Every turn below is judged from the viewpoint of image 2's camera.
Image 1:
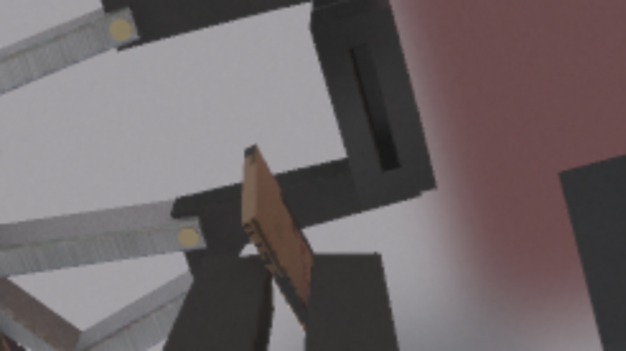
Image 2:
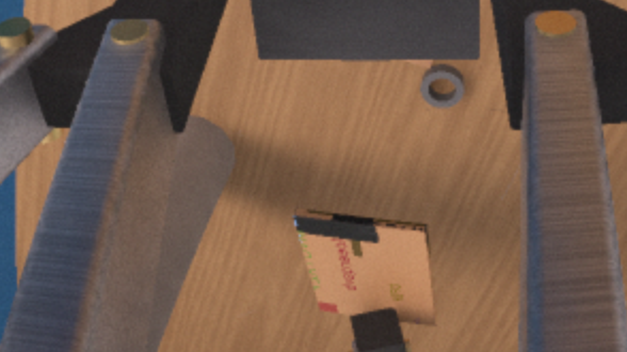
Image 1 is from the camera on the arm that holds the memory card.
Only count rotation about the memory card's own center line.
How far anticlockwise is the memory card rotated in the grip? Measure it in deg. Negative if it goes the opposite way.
-24
